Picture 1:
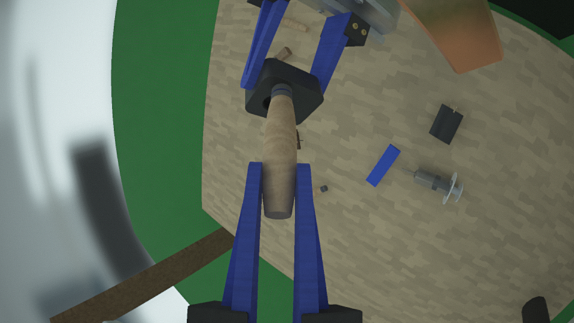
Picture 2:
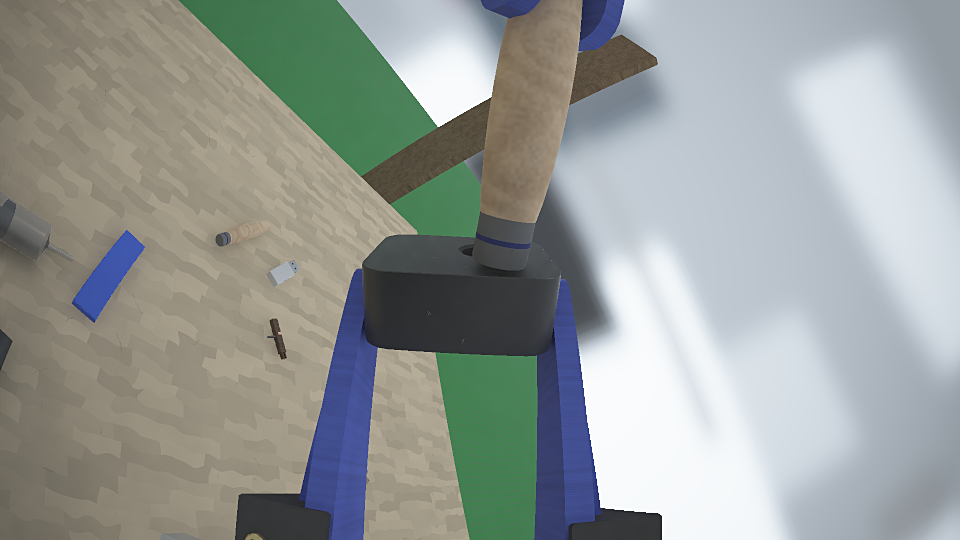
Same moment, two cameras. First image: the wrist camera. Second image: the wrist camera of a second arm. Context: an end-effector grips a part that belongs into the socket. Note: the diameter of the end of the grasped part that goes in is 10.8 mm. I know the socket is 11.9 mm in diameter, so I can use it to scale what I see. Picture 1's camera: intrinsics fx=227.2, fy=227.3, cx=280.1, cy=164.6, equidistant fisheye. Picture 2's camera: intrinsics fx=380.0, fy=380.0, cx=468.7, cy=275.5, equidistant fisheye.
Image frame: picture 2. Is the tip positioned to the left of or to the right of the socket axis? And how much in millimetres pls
right, 2.4 mm
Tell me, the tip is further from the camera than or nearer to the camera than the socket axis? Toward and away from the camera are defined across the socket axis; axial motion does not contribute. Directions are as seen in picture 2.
nearer
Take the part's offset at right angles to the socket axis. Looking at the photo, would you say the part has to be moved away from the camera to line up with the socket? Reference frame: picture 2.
Yes
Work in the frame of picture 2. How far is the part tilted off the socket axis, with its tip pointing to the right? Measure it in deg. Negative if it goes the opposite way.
-7
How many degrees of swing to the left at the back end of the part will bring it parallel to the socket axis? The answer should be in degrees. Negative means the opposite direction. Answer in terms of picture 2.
7
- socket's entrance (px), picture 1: [273, 103]
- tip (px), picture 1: [281, 90]
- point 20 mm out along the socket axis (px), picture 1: [276, 132]
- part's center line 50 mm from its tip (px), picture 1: [279, 175]
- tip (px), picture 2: [498, 262]
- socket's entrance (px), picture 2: [487, 251]
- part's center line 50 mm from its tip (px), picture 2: [545, 13]
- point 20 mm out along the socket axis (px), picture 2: [494, 161]
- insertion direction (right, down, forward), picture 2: [-0.06, 0.95, 0.31]
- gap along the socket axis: 0.8 mm
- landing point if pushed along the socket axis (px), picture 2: [498, 265]
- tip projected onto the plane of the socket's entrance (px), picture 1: [281, 89]
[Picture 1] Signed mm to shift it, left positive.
5.1 mm
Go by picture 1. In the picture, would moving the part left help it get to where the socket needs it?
Yes
